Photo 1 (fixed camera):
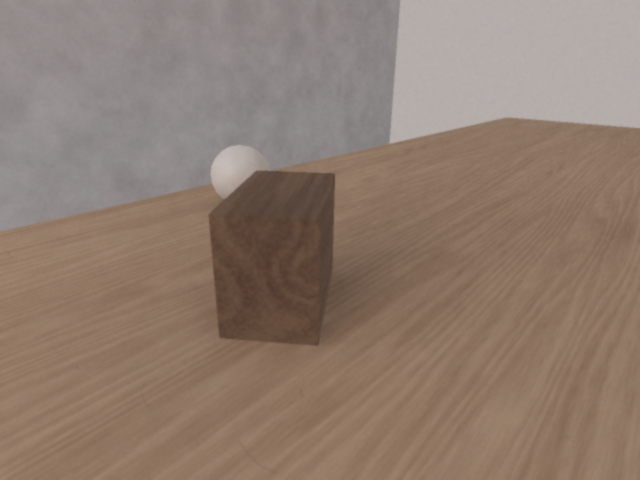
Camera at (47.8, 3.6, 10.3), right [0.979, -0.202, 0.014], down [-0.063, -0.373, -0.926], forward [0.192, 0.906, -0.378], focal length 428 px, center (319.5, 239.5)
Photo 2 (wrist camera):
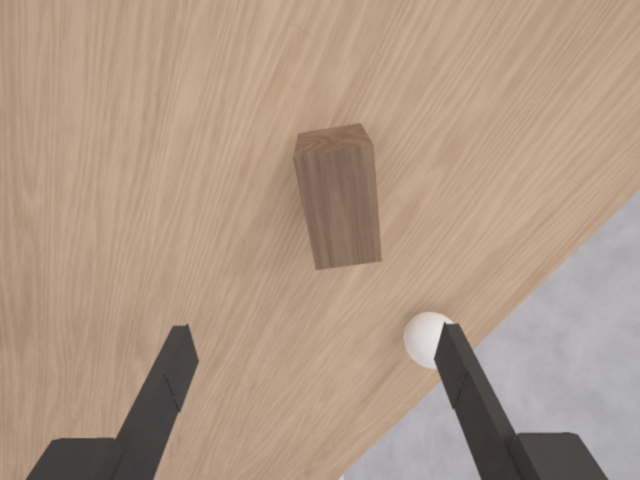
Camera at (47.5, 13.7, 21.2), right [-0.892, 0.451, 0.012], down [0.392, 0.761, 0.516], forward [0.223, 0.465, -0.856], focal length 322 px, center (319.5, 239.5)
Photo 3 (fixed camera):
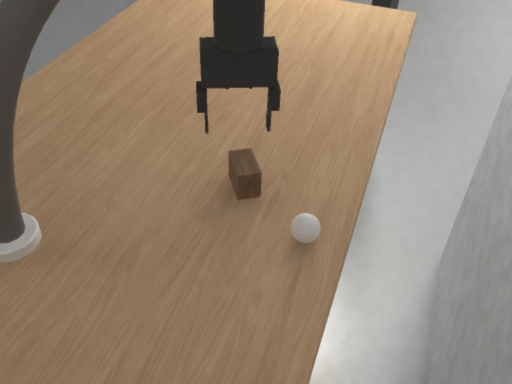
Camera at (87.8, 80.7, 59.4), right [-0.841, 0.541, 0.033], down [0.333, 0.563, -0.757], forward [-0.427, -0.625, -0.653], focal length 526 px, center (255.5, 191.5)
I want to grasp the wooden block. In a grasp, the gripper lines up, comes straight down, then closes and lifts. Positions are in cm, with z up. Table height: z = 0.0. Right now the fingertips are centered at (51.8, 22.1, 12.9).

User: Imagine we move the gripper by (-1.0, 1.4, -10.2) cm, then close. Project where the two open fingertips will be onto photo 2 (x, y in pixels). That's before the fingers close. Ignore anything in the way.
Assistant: (270, 228) and (408, 227)

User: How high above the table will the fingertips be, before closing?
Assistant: 2.7 cm

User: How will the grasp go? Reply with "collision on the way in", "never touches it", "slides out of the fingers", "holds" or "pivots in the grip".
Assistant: holds
